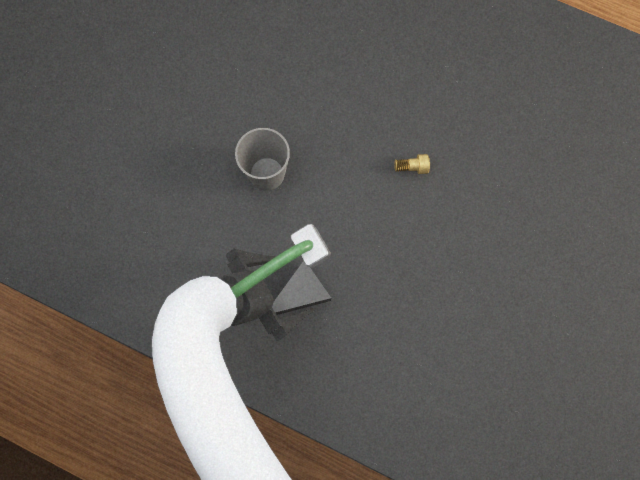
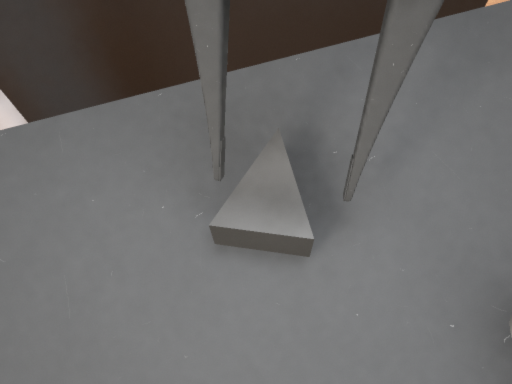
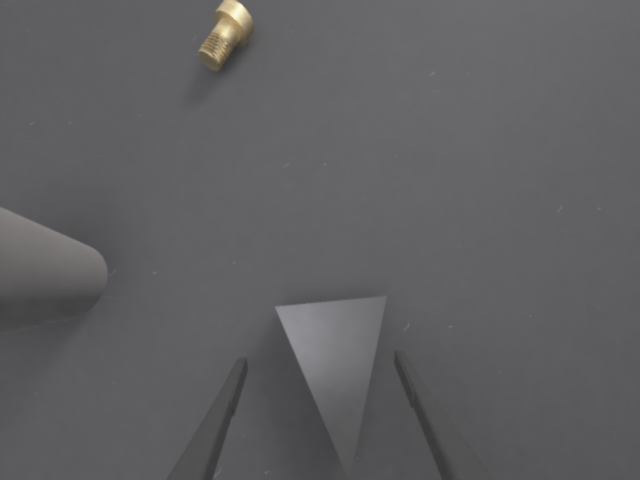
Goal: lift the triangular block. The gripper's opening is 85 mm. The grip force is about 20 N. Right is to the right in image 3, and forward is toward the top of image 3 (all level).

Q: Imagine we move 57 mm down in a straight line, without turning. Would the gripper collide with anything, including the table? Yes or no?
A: Yes
